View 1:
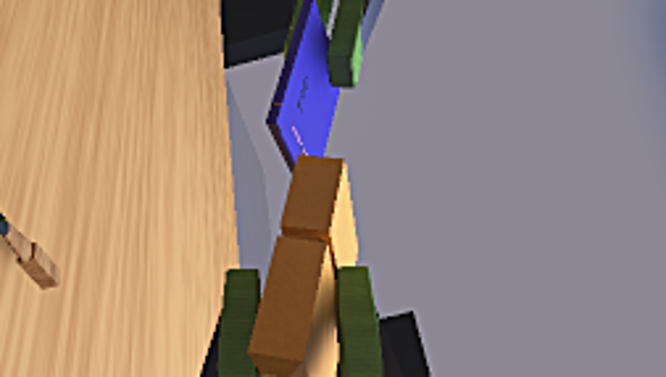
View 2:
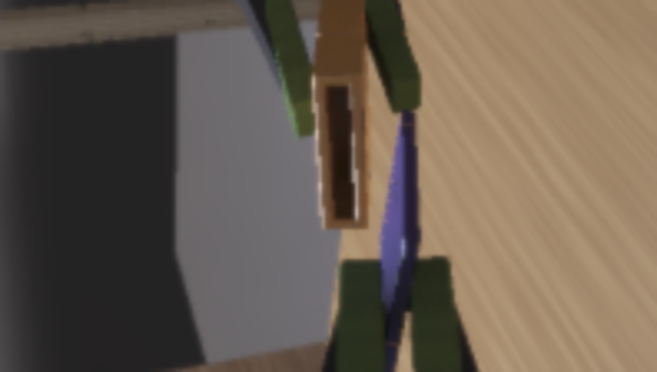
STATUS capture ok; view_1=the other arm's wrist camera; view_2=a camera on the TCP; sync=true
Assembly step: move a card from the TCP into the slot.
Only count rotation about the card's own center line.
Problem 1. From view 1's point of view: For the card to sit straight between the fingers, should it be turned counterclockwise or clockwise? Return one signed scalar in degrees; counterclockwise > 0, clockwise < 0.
-10

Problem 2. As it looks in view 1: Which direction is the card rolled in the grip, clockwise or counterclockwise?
counterclockwise

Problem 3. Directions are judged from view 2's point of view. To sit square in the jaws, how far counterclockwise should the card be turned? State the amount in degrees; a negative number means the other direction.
10

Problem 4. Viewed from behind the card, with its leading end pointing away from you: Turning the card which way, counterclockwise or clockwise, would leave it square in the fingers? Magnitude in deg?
10° counterclockwise
